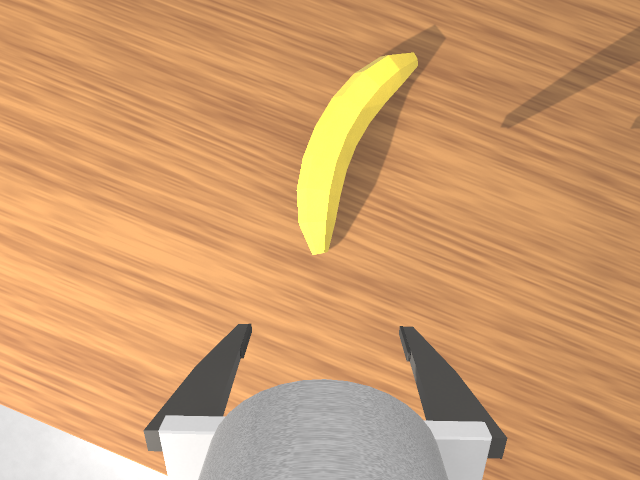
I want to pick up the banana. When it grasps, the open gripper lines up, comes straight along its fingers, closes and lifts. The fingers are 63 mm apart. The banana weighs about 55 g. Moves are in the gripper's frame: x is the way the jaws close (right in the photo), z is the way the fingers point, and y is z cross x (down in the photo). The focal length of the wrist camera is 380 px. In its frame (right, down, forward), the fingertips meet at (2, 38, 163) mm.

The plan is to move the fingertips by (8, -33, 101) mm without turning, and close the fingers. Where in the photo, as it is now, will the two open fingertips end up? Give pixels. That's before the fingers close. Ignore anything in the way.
(290, 191) and (389, 192)

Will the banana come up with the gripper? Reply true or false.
true

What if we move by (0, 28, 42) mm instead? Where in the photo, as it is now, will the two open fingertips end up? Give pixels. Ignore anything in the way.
(269, 325) and (381, 327)

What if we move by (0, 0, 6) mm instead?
(254, 319) and (396, 322)

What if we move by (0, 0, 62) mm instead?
(271, 264) and (380, 266)

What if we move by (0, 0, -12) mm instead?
(246, 345) and (404, 347)
